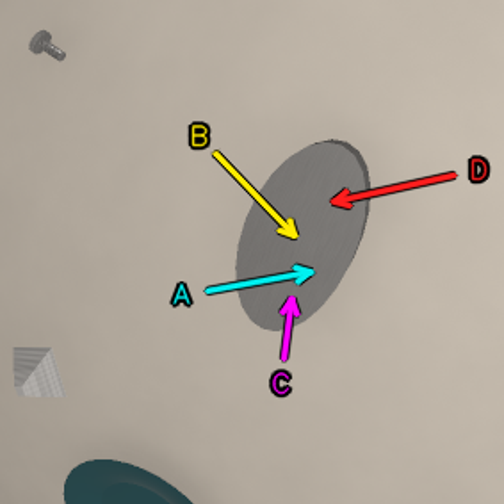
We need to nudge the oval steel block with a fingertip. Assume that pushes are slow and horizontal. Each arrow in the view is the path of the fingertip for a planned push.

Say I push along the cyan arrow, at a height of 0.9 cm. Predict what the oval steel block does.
It slides, and turns counterclockwise by about 30° (seen from above).
